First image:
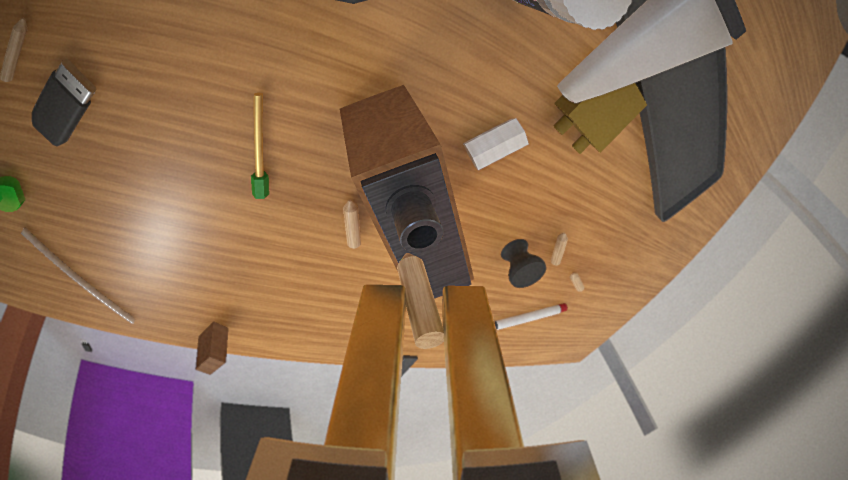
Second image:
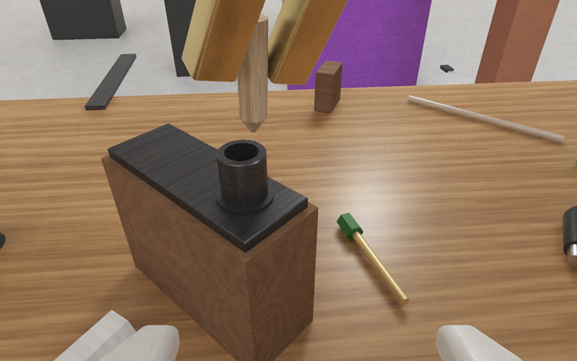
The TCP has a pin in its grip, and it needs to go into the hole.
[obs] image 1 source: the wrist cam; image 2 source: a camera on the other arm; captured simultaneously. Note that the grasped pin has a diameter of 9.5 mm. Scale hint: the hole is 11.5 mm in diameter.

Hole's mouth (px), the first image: (422, 237)
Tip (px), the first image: (407, 254)
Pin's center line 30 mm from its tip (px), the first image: (425, 322)
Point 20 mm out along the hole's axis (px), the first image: (437, 278)
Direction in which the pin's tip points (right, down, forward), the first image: [-0.22, -0.67, 0.71]
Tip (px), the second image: (253, 131)
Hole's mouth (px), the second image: (241, 151)
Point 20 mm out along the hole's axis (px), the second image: (236, 95)
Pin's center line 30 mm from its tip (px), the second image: (252, 41)
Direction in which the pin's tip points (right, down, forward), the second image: [-0.04, 0.81, 0.58]
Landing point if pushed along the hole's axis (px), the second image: (254, 141)
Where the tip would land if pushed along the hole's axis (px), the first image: (404, 246)

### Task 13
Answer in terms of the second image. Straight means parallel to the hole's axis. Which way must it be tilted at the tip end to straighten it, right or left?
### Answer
right

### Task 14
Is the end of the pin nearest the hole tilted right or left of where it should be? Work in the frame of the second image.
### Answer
left

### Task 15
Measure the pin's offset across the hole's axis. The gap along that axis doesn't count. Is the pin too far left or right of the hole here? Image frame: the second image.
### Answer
right

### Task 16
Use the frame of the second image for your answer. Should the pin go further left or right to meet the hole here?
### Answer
left

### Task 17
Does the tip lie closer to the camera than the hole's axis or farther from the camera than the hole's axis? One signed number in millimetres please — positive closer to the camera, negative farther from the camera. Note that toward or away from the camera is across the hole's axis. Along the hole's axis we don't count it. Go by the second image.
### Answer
-6.0

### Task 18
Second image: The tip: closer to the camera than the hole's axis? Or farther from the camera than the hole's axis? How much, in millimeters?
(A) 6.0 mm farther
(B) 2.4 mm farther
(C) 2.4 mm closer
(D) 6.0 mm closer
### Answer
A
